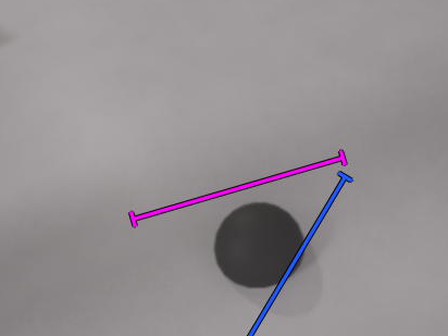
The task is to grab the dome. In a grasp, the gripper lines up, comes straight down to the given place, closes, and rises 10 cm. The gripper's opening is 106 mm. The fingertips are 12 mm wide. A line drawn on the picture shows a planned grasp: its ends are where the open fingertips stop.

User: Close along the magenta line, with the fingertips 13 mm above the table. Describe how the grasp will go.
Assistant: The fingers miss it, and close on air.
